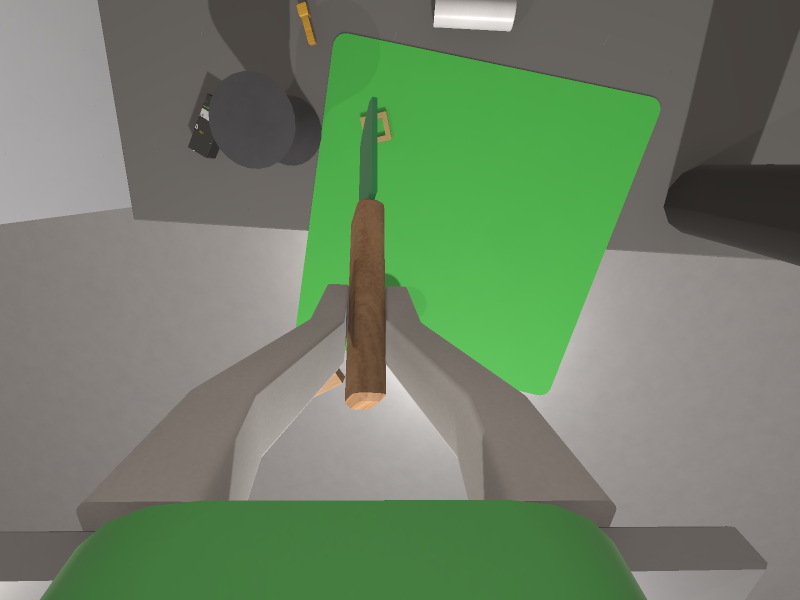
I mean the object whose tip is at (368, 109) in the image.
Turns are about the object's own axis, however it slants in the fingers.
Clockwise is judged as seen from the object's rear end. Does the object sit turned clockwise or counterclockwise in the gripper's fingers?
Clockwise
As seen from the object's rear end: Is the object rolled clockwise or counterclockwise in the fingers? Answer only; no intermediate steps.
Clockwise
